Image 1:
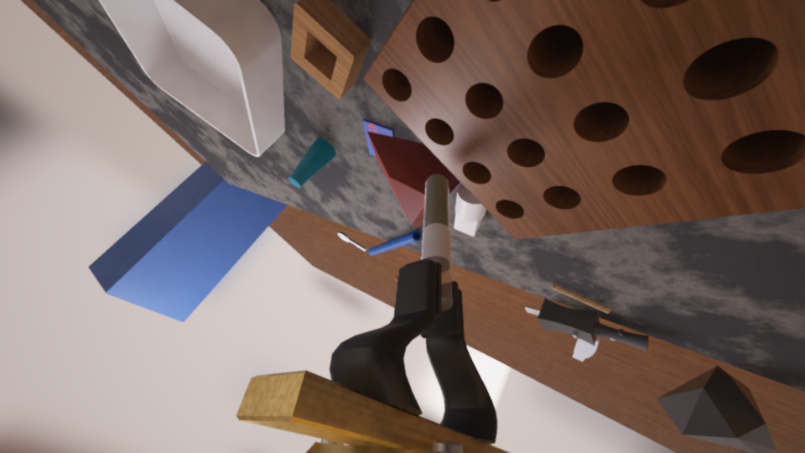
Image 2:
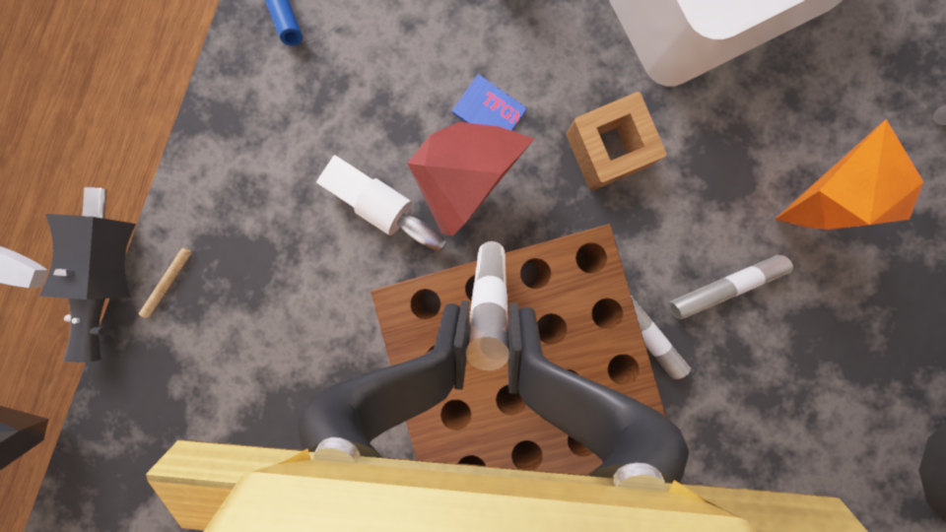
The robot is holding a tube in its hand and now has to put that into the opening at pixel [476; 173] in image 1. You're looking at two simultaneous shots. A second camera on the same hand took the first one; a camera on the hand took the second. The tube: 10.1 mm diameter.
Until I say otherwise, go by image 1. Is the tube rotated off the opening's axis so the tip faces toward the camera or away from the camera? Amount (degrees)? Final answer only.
Away, 20 deg

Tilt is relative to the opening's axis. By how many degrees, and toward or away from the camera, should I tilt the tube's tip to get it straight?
20 degrees, toward the camera.

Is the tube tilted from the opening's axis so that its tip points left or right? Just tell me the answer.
Left

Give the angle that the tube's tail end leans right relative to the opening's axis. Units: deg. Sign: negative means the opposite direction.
21

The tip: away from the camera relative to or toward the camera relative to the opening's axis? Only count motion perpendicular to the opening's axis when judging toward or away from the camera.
Away
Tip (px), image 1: x=437, y=182
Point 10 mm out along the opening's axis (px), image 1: x=466, y=190
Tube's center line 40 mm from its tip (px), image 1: x=436, y=254
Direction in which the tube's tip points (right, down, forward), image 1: [0.10, -0.75, 0.65]
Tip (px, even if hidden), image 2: x=491, y=252
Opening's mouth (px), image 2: x=480, y=288
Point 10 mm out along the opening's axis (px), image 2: x=480, y=289
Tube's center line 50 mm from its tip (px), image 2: x=488, y=330
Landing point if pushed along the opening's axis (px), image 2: x=490, y=254
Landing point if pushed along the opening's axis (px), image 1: x=445, y=169
